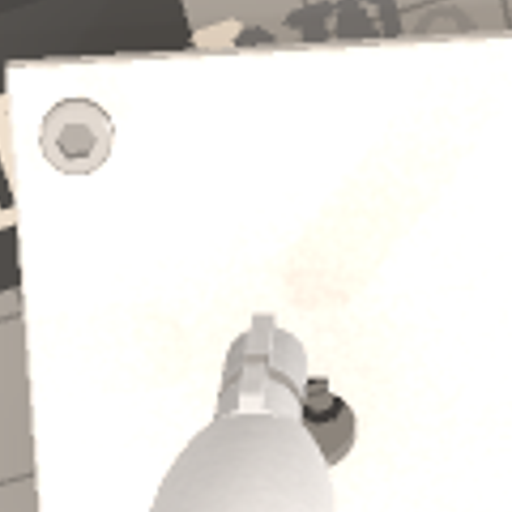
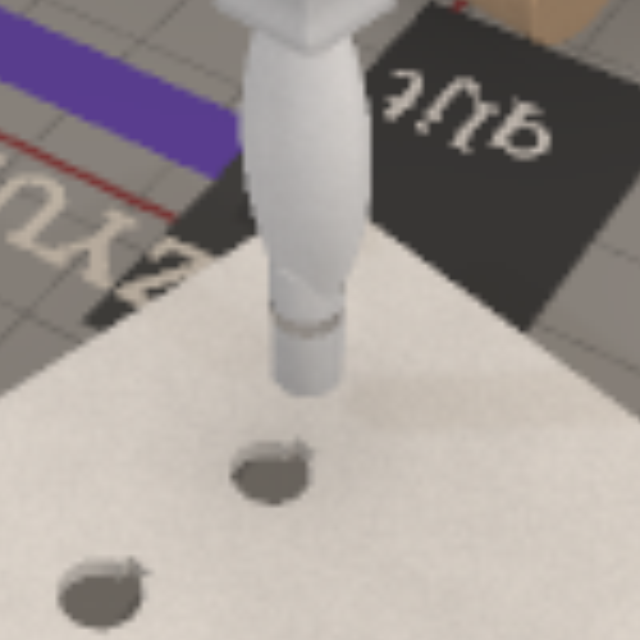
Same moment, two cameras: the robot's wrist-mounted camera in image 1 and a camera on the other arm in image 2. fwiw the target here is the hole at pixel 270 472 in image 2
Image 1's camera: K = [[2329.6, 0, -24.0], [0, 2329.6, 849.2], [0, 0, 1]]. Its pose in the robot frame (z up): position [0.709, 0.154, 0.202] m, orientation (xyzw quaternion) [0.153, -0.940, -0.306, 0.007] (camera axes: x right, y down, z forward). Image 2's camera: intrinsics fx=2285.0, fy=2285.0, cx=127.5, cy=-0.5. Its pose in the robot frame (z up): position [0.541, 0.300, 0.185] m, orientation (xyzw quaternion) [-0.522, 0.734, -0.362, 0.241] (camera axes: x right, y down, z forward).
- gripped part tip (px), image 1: [266, 363]
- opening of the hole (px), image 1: [311, 430]
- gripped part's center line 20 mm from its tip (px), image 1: [248, 474]
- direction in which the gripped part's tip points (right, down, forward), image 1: [0.17, -0.59, 0.79]
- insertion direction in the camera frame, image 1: [0.08, -0.58, 0.81]
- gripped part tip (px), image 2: [307, 373]
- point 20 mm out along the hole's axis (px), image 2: [284, 328]
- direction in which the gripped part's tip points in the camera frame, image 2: [0.05, 0.81, 0.58]
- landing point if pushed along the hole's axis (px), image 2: [304, 405]
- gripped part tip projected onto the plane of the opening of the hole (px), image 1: [265, 341]
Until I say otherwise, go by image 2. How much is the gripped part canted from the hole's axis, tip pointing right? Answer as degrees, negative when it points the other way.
5
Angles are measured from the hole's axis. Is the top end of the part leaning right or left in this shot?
Left.
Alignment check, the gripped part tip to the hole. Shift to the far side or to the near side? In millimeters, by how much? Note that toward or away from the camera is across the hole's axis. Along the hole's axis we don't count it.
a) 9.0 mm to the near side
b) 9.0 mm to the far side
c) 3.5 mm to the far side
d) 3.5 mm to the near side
a
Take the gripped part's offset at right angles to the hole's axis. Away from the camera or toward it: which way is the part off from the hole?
away
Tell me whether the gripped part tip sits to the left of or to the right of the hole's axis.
right
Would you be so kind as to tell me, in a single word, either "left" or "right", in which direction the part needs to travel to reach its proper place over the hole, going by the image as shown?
left
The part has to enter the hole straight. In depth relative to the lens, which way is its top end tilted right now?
Away from the lens
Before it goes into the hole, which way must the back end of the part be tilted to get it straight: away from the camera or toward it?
The back end must be tilted 2° toward the camera.
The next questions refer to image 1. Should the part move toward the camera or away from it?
away
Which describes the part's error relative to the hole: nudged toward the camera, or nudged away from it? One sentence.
It's nudged toward the camera.
